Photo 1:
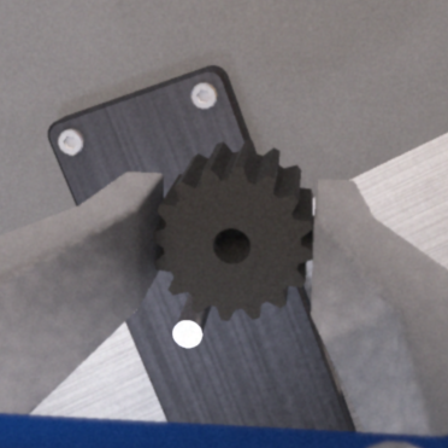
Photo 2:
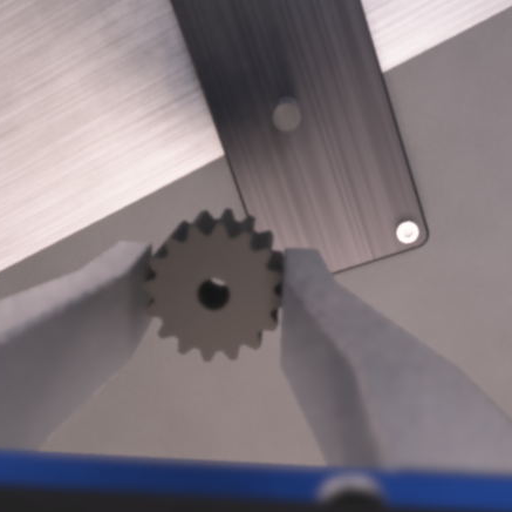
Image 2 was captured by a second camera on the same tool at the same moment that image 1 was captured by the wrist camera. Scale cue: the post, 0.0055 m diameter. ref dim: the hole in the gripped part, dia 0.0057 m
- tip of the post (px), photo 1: (187, 334)
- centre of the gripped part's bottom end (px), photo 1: (242, 210)
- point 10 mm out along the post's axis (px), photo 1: (178, 358)
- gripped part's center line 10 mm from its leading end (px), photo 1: (236, 231)
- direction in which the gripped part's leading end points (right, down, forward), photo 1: [0.06, -0.29, 0.96]
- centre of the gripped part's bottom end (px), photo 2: (222, 270)
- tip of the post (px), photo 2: (286, 117)
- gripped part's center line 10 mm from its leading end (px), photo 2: (217, 284)
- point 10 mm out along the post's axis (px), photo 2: (286, 121)
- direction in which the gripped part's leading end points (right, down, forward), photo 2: [0.05, -0.22, 0.97]
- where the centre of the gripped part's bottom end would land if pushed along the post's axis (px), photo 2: (227, 254)
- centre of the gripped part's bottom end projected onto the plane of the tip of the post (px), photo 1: (248, 192)
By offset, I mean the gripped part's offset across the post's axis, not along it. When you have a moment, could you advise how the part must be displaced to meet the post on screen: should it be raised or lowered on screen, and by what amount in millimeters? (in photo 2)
Raised, 29 mm
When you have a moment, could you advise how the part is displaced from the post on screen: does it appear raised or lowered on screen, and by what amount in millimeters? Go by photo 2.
Lowered, 29 mm
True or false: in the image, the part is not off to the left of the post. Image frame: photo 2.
False
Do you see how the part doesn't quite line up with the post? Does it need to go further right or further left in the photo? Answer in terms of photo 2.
It needs to go further right.
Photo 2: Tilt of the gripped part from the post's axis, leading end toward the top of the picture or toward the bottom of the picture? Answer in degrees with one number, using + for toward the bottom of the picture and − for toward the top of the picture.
2
